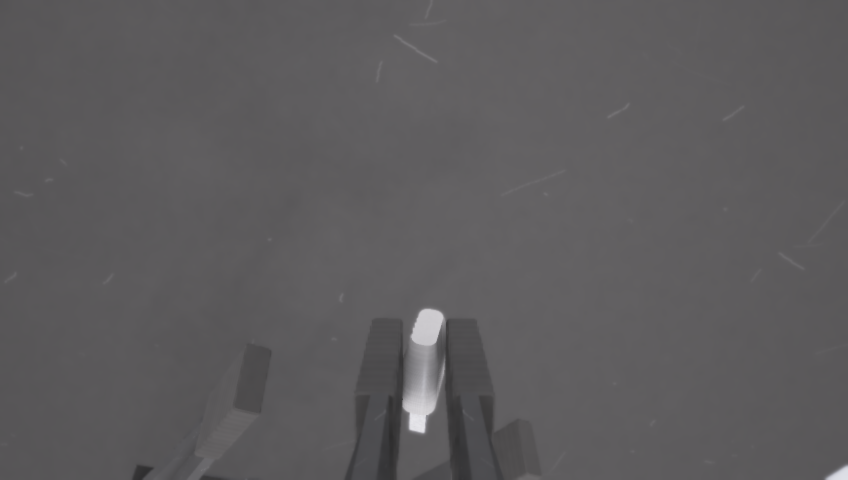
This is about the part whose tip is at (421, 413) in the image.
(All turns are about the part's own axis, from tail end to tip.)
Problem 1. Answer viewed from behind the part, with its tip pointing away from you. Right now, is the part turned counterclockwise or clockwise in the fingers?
Clockwise
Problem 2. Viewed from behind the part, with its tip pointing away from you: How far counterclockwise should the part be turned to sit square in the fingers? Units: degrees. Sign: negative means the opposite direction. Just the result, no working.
13
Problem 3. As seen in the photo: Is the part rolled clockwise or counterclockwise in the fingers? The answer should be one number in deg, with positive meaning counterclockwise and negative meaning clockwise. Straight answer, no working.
-13
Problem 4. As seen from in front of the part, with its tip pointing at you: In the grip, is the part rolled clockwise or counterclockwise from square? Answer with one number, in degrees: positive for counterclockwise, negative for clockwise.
13
